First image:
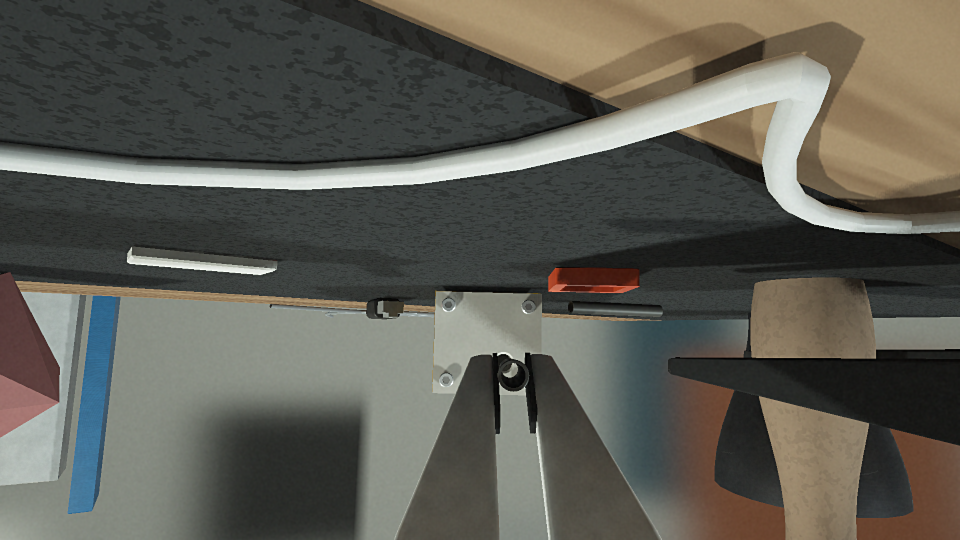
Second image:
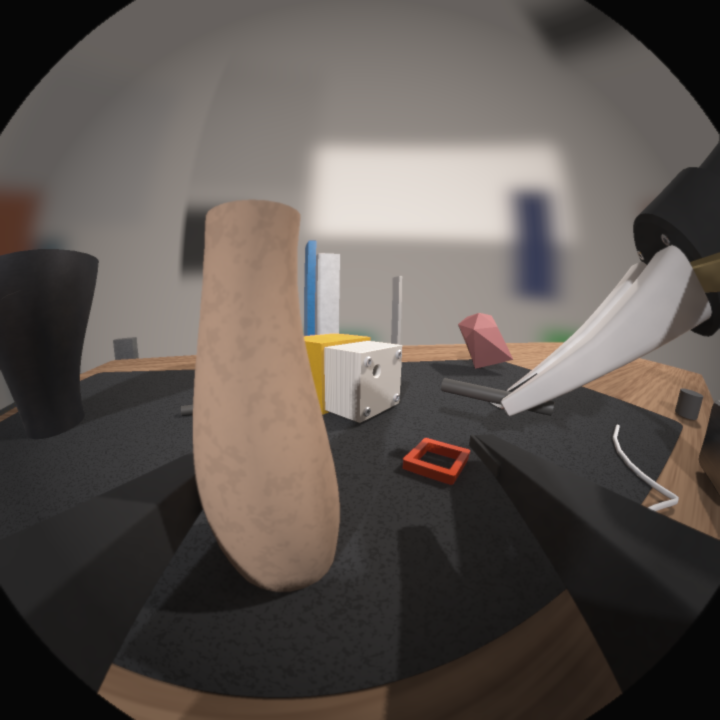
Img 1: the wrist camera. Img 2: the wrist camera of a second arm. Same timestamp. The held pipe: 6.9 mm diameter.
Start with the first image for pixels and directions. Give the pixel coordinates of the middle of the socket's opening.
x=503, y=362
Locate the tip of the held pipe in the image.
x=509, y=369
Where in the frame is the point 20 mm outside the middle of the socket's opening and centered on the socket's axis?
x=505, y=365
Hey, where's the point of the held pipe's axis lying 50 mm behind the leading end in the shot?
x=512, y=374
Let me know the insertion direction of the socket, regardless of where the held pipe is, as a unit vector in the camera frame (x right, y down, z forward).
[0.00, 0.12, 0.99]
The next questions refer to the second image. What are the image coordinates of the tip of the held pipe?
x=443, y=384
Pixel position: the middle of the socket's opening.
x=377, y=371
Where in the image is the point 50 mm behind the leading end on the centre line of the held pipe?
x=538, y=405
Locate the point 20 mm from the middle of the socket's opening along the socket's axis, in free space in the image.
x=406, y=376
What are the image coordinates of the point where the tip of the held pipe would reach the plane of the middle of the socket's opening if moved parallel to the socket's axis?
x=376, y=371
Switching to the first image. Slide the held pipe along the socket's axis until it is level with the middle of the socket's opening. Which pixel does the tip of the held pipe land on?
x=503, y=362
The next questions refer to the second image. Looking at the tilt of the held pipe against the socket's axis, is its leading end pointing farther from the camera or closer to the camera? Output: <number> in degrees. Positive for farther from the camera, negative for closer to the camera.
-3
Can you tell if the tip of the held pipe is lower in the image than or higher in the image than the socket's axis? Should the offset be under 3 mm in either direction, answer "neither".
neither
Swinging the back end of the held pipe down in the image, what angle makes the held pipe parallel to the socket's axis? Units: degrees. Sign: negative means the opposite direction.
-1
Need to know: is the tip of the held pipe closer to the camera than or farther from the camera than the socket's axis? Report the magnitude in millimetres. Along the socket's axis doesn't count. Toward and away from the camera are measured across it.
0.0 mm
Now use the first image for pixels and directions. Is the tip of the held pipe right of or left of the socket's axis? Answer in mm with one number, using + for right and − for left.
0.1
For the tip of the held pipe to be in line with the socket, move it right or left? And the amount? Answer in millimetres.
left, 0.1 mm
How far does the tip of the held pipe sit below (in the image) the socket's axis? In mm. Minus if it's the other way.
-0.1
